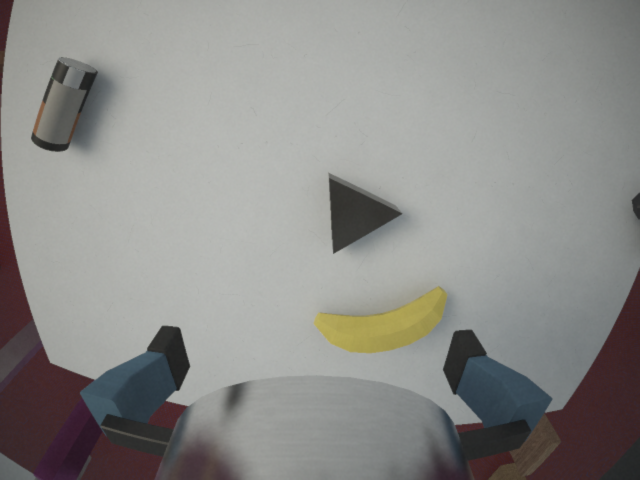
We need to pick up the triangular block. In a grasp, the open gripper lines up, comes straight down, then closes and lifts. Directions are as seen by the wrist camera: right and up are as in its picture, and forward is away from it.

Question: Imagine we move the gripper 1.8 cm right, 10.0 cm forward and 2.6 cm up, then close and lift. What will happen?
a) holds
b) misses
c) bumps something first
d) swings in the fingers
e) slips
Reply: b
